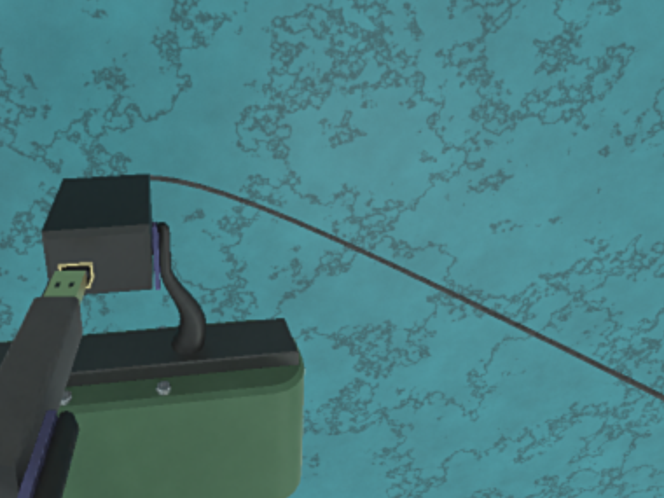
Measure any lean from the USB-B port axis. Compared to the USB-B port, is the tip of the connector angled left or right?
Right.
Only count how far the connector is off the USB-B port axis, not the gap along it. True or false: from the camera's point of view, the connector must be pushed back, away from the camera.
True
